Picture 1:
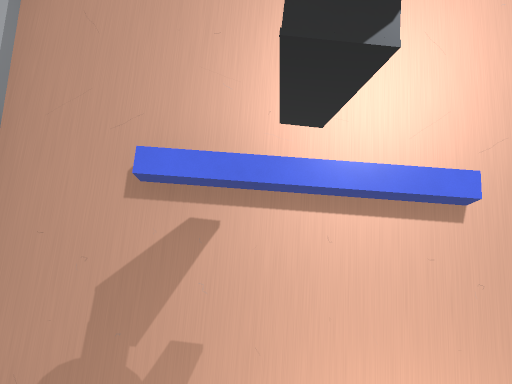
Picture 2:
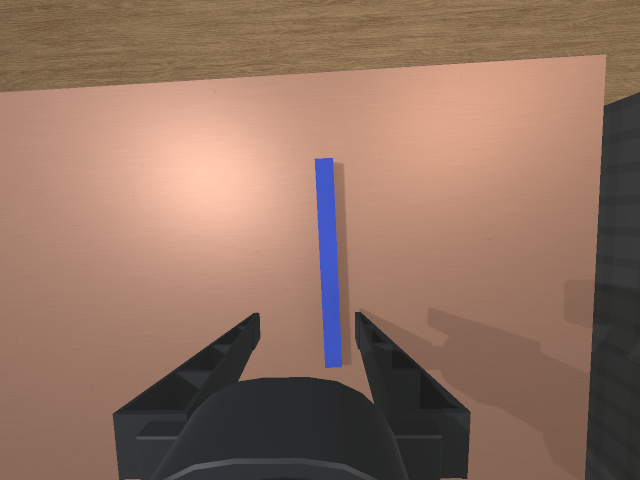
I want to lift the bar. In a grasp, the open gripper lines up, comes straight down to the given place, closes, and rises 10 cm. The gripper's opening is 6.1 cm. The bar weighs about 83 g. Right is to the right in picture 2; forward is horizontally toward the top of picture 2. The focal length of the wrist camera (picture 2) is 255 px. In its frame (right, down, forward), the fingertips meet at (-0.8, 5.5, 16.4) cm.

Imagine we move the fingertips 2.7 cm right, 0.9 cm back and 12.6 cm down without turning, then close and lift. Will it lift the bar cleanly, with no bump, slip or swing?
Yes
